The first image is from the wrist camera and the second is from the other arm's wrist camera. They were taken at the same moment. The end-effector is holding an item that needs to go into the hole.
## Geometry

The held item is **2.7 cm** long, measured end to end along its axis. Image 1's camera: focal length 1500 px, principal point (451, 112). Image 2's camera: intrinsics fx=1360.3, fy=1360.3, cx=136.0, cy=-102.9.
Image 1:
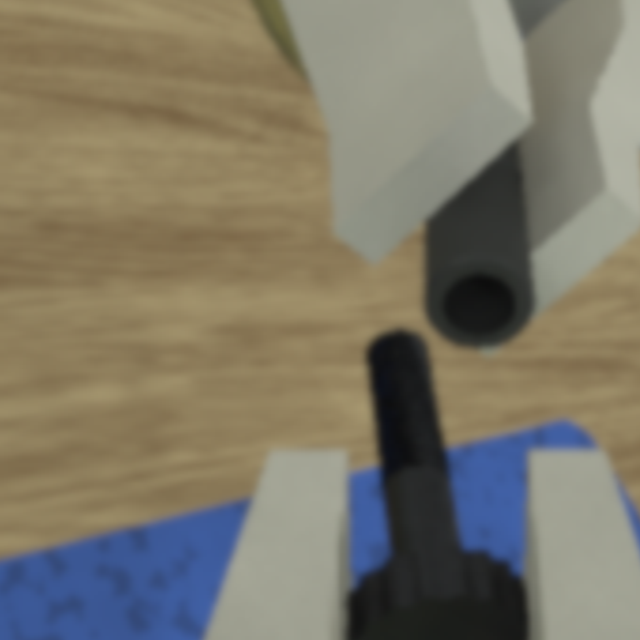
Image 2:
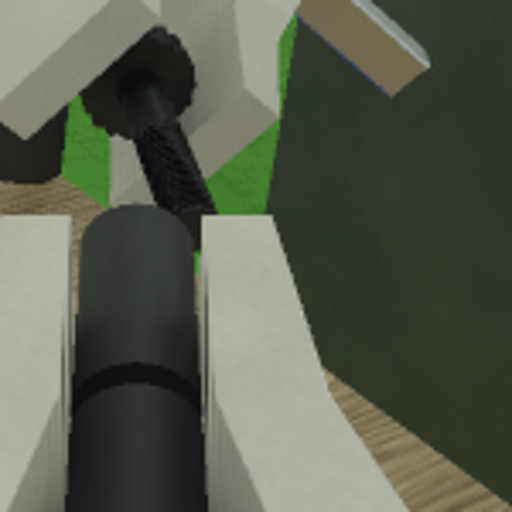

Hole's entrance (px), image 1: (479, 305)
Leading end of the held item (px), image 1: (396, 350)
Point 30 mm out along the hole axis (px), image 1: (491, 569)
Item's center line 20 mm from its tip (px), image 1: (428, 564)
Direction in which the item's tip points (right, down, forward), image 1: [-0.13, -0.57, 0.81]
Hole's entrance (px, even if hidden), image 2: (136, 246)
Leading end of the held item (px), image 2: (195, 230)
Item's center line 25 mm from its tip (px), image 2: (136, 81)
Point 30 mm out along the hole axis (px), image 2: (136, 48)
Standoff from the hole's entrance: 7 mm
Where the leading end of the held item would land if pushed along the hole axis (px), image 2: (198, 286)
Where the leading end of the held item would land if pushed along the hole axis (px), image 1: (398, 299)
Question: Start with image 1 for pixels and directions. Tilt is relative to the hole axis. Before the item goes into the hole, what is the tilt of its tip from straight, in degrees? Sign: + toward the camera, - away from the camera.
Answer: +9°
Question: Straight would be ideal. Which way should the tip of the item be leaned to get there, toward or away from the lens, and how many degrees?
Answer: Away from the lens, 9°
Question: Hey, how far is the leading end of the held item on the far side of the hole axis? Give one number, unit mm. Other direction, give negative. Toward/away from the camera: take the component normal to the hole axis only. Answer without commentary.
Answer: -1
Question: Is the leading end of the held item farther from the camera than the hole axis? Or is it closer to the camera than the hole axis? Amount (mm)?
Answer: Closer, 1 mm
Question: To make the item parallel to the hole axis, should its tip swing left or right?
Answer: Right
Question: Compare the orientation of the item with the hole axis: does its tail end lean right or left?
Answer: Right
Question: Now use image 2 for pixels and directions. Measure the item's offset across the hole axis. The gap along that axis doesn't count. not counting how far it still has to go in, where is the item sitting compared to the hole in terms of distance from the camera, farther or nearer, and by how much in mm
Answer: farther, 4 mm
